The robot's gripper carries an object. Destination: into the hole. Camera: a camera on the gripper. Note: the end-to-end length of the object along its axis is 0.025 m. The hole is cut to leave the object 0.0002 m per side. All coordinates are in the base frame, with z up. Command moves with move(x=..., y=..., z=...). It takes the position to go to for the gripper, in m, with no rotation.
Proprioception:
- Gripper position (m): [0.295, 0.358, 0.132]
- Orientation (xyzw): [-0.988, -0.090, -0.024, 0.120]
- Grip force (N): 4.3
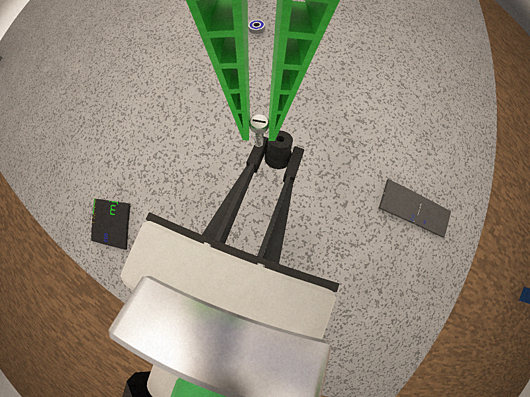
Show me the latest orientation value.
[-0.988, -0.090, -0.024, 0.120]

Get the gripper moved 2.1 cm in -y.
move(x=0.295, y=0.337, z=0.132)
